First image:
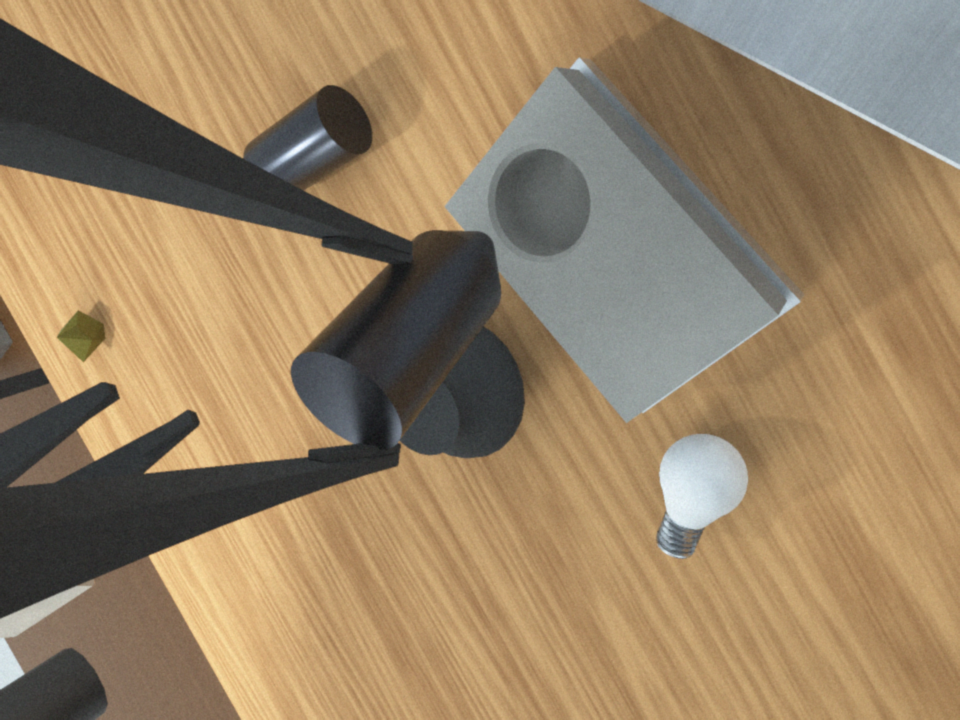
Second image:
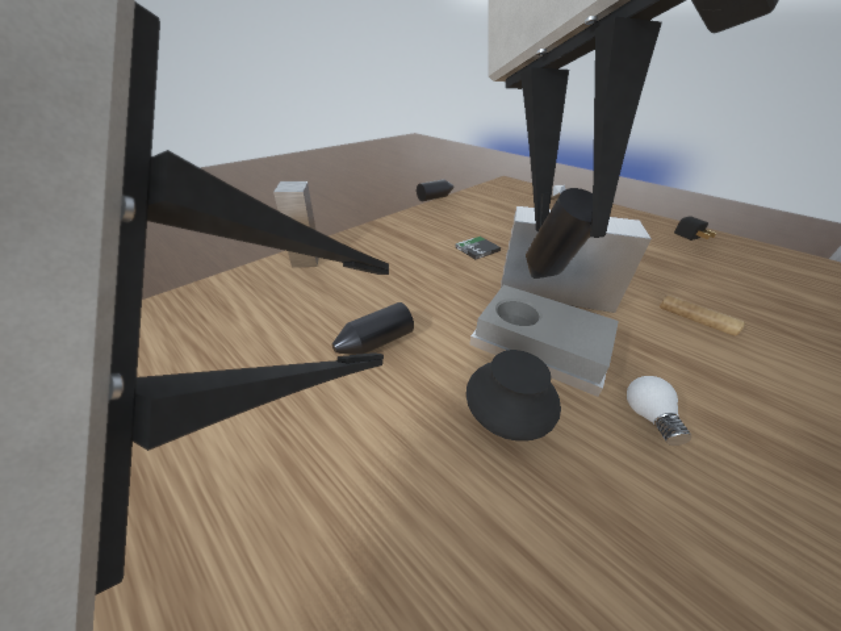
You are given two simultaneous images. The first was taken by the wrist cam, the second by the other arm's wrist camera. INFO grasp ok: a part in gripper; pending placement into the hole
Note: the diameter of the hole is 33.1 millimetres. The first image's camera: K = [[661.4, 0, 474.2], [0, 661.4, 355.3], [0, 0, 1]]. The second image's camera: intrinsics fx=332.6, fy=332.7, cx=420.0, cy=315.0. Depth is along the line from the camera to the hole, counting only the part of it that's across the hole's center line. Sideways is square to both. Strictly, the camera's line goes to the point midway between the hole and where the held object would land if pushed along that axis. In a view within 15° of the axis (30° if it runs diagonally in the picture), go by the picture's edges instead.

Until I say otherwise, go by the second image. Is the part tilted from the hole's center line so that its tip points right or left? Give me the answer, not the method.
Left
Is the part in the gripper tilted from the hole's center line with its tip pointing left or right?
Left
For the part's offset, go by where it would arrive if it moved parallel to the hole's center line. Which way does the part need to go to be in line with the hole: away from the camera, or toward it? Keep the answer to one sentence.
It needs to go away from the camera.
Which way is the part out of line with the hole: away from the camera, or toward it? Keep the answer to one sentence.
It is out of line toward the camera.
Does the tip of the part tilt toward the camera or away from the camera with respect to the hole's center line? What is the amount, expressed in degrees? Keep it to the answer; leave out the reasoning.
Away, 17°
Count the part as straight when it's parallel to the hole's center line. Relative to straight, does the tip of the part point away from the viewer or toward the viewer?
away
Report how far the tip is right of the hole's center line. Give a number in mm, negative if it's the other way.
4.6
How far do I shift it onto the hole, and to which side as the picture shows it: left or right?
4.6 mm to the left
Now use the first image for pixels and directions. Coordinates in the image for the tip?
(481, 243)
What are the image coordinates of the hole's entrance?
(538, 204)
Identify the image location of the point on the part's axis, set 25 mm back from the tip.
(435, 297)
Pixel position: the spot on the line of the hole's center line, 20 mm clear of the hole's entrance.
(507, 212)
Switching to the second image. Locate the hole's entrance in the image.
(518, 311)
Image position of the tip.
(535, 274)
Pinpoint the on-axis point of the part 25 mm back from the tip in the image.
(551, 251)
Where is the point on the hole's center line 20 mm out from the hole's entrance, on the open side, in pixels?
(524, 290)
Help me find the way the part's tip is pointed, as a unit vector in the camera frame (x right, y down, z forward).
[-0.13, 0.51, 0.85]
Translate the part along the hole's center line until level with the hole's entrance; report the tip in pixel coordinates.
(523, 315)
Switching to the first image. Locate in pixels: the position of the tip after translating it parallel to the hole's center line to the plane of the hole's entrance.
(542, 224)
